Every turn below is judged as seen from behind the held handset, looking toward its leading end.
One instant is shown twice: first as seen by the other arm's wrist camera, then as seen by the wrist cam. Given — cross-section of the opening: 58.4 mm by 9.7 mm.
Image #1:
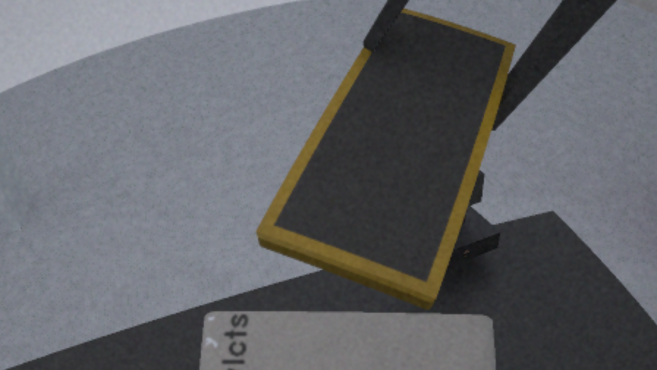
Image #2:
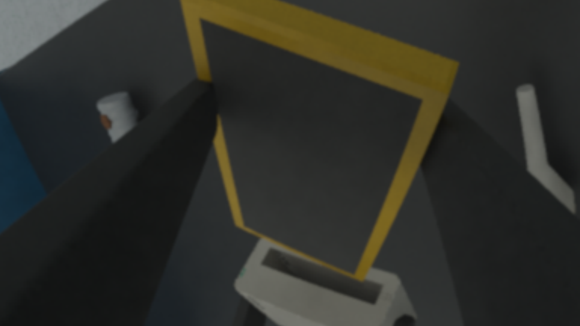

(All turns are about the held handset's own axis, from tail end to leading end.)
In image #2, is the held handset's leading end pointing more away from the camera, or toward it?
away
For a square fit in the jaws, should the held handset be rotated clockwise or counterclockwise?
counterclockwise
